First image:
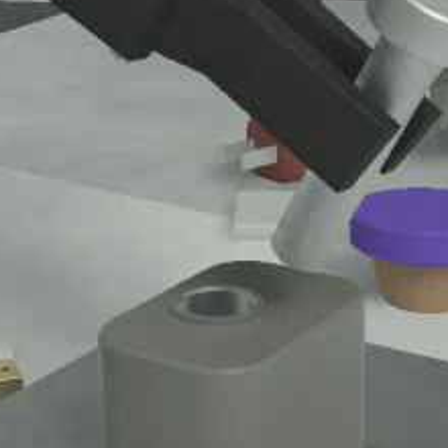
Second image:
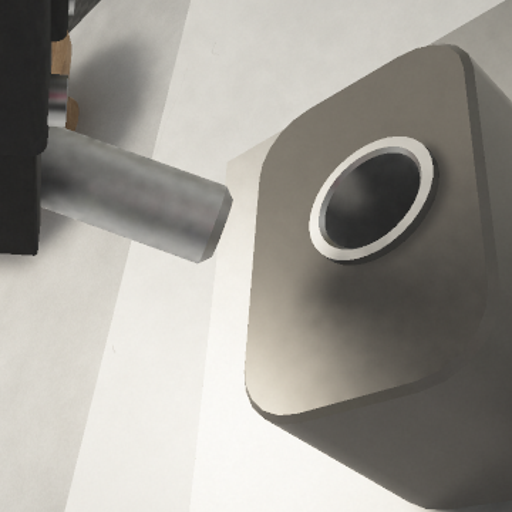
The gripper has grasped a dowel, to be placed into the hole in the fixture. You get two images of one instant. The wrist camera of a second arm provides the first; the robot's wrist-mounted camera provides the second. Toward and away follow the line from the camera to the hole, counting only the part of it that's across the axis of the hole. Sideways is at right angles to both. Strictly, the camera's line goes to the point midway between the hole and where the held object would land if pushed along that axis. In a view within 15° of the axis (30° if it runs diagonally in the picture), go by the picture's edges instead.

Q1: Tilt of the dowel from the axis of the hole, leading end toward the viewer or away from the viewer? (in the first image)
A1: Away

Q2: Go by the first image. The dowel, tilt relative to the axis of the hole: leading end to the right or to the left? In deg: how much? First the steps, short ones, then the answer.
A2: Leading end at (295, 253)
50 mm back along its center line: (401, 66)
If it were straight, that would be at (292, 6)
The difference has a component of 100.4 px to the right
At about 5.55 px/mm, that's 100.4 / 5.55 = 18.1 mm
Its tail end leans asin(18.1 / 50) = 21° that way, so its leading end points to the left
Answer: Left, 21°

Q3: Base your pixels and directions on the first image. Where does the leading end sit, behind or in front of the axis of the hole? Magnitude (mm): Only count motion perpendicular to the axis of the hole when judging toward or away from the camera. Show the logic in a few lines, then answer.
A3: The first image: leading end at (295, 253), hole at (216, 301)
The second image: leading end at (221, 228), hole at (367, 197)
Let g be the gap along the axis, d the offset away from the first image's camera, and s the offset to the right in the first image
s ≈ 16.1 mm
In the first image it looks 9.3 mm out along the axis: 0.93 g + 0.36 d - 0.01 s = 9.3
In the second image it looks 11.8 mm out along the axis: 0.77 g - 0.63 d + 0.02 s = 11.8
Solving: g = 11.7 mm, d = -3.9 mm
Answer: In front, 3.9 mm
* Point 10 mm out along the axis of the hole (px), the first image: (215, 255)
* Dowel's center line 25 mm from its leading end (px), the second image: (56, 169)
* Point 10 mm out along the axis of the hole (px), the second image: (322, 158)
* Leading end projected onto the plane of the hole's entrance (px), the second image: (275, 267)
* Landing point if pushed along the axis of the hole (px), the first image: (295, 308)
